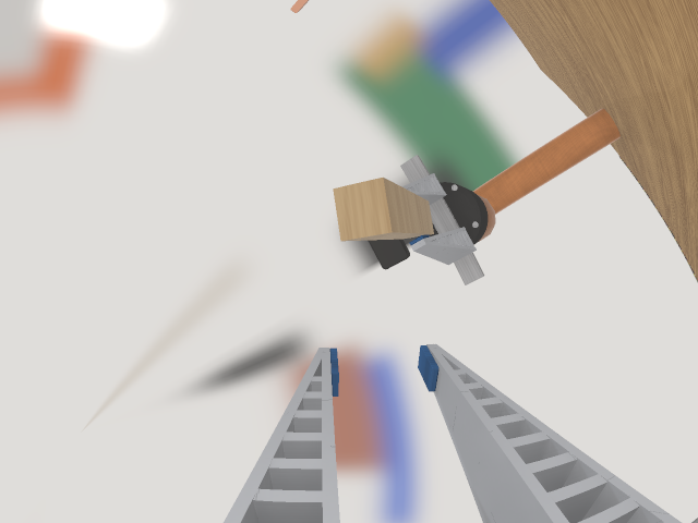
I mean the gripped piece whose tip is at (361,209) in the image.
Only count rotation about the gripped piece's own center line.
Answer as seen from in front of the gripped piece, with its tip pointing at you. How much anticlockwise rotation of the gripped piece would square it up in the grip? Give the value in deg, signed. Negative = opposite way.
20
